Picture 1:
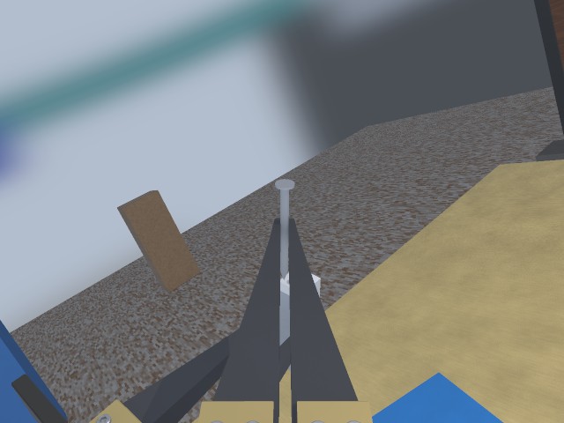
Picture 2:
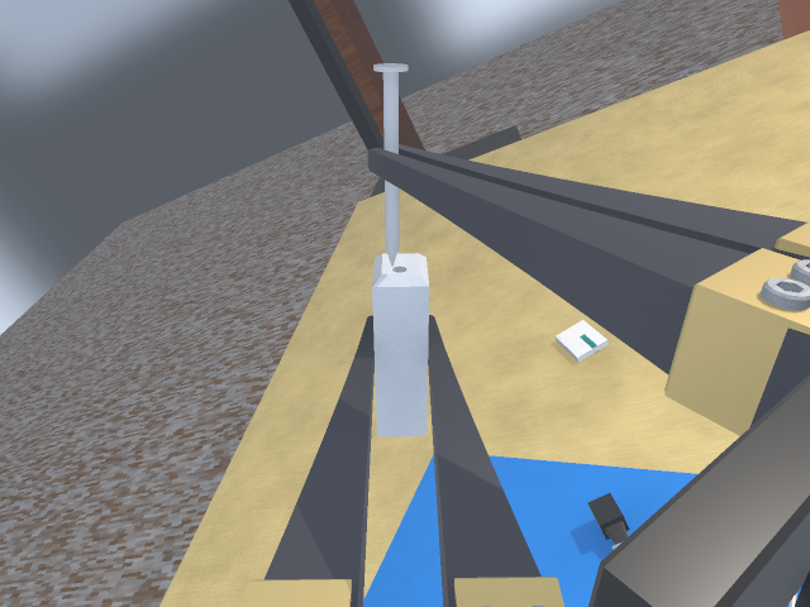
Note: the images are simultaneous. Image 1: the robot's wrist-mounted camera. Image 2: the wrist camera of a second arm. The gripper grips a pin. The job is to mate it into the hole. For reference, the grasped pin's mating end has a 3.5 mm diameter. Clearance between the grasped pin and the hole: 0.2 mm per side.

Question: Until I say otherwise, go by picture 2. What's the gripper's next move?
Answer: Move the pin 1.9 mm to the right and 2.7 mm further from the camera. Then push it straight in.
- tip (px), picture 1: [284, 279]
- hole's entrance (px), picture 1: [290, 281]
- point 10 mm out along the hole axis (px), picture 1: [290, 264]
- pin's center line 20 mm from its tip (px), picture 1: [284, 242]
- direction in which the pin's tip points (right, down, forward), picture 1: [0.00, 0.86, 0.51]
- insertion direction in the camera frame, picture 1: [0.01, 0.86, 0.51]
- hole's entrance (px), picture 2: [399, 269]
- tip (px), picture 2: [392, 265]
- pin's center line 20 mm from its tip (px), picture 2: [391, 189]
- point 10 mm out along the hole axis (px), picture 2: [399, 233]
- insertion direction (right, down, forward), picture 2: [0.00, 0.88, 0.47]
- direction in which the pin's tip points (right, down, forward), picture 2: [0.00, 0.89, 0.47]
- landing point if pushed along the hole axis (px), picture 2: [392, 273]
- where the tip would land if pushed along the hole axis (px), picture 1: [284, 283]

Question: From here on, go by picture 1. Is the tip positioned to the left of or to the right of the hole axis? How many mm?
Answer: left, 3.1 mm

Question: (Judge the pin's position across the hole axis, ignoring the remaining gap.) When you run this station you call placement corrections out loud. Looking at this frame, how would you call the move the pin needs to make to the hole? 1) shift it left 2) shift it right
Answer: 2
